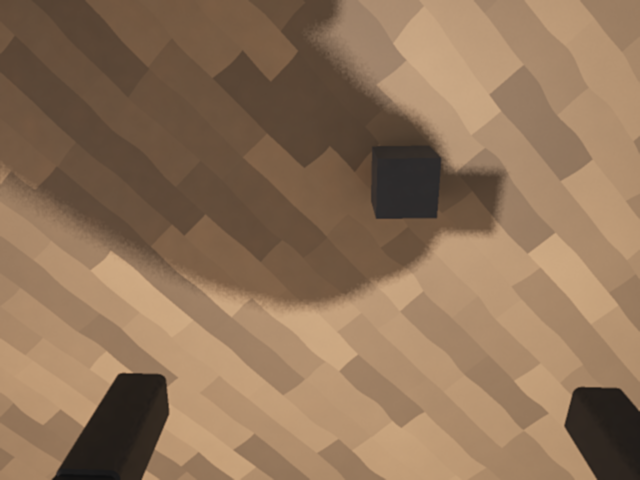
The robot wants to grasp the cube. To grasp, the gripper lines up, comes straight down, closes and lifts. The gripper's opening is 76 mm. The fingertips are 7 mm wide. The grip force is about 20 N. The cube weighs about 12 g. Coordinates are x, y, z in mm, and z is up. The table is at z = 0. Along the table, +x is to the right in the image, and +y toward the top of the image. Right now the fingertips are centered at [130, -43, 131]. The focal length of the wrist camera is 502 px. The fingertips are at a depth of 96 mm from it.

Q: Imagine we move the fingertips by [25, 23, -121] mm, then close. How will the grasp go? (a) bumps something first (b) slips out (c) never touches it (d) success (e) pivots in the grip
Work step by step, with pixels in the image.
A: Open fingertips: [313, 149] and [504, 155]
Their height above the table: 10 mm
Way in: clear.
The fingers overlap it by 14 mm from their tips.
Width at the pads: 23 mm
Once gripped, the pads press on it head-on.
Weight: about 12 g
Center of mass: [403, 181], 11 mm horizontally from the middle of where it's gripped
The pads can hold that.
Answer: d
